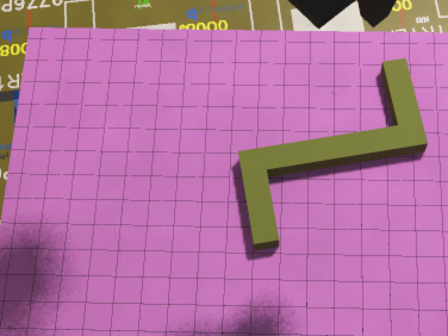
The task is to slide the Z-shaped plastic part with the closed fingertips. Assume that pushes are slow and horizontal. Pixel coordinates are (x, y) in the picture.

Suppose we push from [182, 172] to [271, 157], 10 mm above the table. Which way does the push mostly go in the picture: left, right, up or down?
right

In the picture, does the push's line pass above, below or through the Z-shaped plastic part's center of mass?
Through it

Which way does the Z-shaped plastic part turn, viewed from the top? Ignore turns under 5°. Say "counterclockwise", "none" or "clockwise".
none
